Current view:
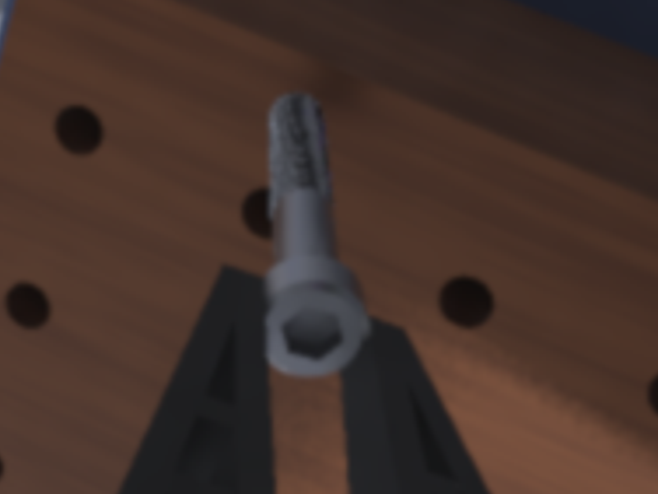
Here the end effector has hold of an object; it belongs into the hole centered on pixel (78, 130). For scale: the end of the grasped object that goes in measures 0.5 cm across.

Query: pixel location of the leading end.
(296, 117)
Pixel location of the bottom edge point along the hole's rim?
(79, 155)
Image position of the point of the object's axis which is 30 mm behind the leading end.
(308, 281)
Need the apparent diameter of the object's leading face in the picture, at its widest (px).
53 px
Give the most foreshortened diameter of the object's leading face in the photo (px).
49 px
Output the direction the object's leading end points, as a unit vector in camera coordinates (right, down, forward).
[0.01, -0.45, 0.89]
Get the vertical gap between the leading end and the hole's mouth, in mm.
3 mm
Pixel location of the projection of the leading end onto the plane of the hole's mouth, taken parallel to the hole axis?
(305, 109)
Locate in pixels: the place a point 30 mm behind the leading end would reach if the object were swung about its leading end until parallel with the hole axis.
(175, 219)
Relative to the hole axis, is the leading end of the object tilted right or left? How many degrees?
Left, 18°
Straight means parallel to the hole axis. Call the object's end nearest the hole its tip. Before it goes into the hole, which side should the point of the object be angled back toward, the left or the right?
It should be angled back toward the right.
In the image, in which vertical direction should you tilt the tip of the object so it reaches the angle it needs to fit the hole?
Down
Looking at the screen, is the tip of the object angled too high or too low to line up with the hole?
Too high
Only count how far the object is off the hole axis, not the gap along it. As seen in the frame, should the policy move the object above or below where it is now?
Below
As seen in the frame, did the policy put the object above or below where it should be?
Above
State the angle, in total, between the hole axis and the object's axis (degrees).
20°
